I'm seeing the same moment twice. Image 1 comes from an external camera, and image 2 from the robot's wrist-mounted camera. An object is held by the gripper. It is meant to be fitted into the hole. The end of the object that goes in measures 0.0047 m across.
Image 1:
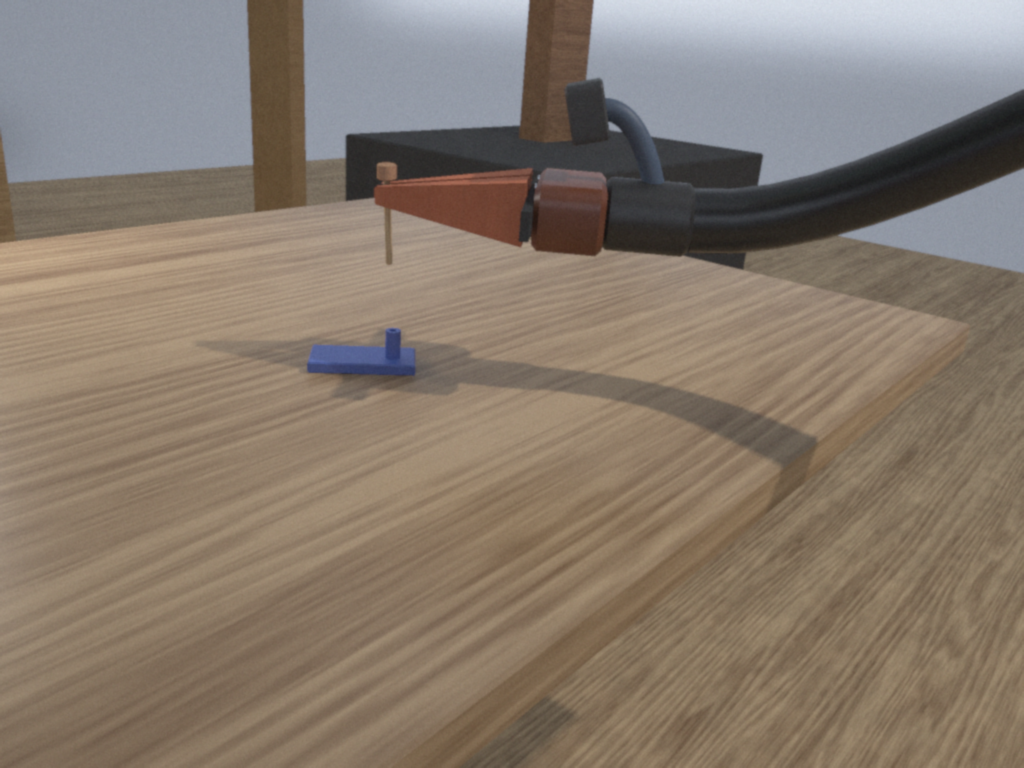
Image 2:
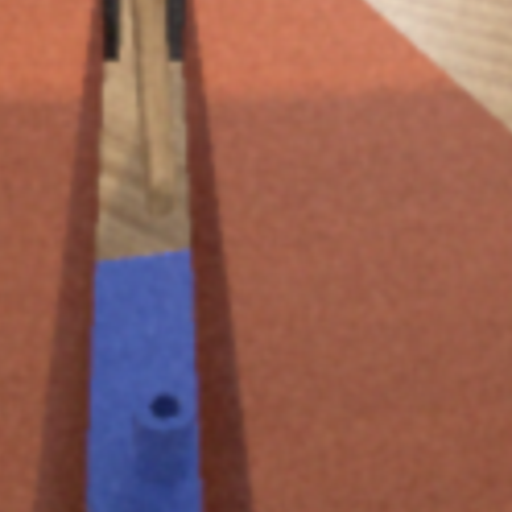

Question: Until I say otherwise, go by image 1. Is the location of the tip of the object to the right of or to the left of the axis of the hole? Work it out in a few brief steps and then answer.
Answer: Tip at [389, 264], hole at [393, 330]
Gap along the axis ≈ 46.9 mm
Pushed straight in, it lands at [387, 330]
Its miss has a component of 5.5 px left
Scale that way ≈ 1.46 px/mm
Offset = 5.5 / 1.46 = 3.8 mm
So: left

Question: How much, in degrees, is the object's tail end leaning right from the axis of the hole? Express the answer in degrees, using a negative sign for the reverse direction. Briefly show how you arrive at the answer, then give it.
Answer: Tip at [389, 264]
50 mm back along its center line: [387, 189]
If it were straight, that would be at [390, 189]
The difference has a component of 3.4 px left
At about 1.56 px/mm, that's 3.4 / 1.56 = 2.2 mm
Its tail end leans asin(2.2 / 50) = 3° that way, so its tip points right
So: -3

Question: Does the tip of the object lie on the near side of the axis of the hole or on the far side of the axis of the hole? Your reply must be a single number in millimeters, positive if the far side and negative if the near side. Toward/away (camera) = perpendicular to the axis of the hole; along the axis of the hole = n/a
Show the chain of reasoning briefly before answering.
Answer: Image 1: tip at [389, 264], hole at [393, 330]
Image 2: tip at [160, 208], hole at [164, 406]
Let g be the gap along the axis, d the offset away from image 1's camera, and s the offset to the right in image 1
s ≈ -3.7 mm
In image 1 it looks 44.3 mm out along the axis: 0.95 g + 0.32 d = 44.3
In image 2 it looks -1.2 mm across the axis (right is positive): 0.97 d + 0.24 s = -1.2
Solving: g = 46.7 mm, d = -0.3 mm
So: -0.3

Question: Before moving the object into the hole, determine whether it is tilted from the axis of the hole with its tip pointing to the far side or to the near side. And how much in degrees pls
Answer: far side, 3°
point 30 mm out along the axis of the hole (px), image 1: [394, 288]
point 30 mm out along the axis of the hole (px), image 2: [167, 299]
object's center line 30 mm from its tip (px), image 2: [150, 39]
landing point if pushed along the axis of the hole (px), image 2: [158, 390]
